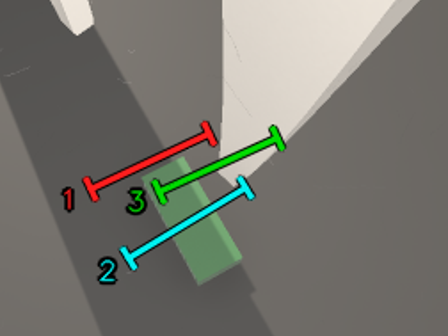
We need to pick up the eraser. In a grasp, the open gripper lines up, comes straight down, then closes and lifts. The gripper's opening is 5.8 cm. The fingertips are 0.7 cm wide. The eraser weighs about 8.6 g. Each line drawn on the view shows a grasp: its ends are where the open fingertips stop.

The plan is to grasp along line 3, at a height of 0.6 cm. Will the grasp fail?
Yes.
